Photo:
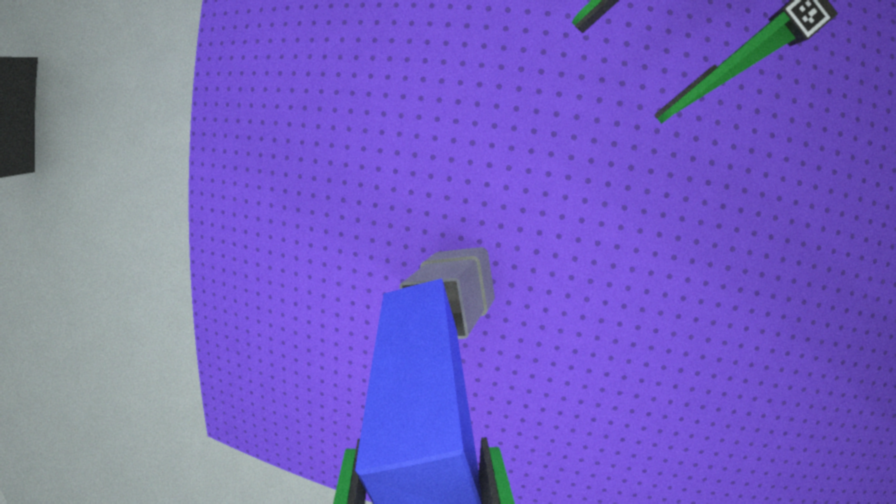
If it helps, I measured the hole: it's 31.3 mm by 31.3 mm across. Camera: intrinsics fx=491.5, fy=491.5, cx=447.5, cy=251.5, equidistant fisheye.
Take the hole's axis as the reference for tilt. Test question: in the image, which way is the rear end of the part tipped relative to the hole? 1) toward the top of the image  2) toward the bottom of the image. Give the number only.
2
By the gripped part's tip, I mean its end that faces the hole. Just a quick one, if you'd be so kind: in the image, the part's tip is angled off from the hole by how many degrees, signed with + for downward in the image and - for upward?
-5°
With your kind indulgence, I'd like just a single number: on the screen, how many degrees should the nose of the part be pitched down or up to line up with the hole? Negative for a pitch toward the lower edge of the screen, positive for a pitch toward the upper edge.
-5°
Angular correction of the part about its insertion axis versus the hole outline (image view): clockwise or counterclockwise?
clockwise
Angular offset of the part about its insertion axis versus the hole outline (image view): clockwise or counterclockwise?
counterclockwise
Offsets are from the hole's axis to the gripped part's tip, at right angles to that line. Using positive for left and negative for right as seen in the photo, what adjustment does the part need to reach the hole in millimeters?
-4 mm
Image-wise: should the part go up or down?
Down
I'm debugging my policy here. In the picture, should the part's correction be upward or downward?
Downward
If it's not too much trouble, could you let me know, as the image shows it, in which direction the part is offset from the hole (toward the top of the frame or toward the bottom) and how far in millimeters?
Toward the top of the frame, 3 mm
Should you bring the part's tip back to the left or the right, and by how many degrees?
The right, 19°
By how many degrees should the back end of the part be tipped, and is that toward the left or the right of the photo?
19°, toward the left.
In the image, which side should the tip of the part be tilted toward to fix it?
Right
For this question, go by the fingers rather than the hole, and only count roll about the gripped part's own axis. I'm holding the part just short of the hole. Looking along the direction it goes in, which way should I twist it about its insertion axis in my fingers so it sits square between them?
Clockwise
